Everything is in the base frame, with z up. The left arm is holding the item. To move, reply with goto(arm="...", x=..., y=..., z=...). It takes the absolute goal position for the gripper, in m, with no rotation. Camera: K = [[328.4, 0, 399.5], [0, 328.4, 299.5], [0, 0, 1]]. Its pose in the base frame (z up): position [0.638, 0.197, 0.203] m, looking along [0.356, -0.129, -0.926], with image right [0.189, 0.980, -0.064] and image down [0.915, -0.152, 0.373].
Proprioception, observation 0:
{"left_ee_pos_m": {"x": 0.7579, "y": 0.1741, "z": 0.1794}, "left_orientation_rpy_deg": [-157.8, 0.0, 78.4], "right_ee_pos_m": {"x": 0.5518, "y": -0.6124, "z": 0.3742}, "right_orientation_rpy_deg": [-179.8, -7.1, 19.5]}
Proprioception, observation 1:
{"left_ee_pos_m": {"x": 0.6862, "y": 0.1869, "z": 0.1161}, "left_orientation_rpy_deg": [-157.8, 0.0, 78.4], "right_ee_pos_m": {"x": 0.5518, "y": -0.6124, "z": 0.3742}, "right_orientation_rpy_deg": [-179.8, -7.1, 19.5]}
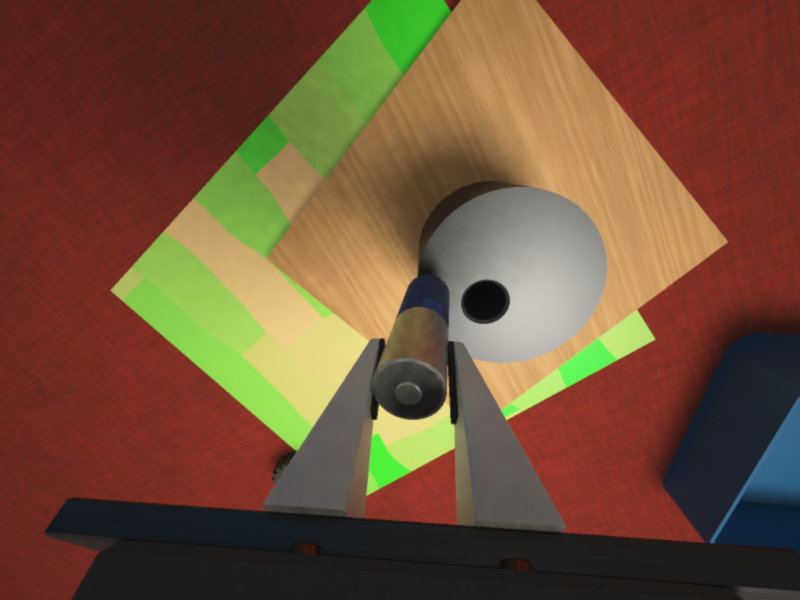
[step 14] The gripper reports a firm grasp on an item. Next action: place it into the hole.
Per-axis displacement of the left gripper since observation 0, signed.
{"x": -0.0717, "y": 0.0128, "z": -0.0633}
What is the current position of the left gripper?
{"x": 0.6862, "y": 0.1869, "z": 0.1161}
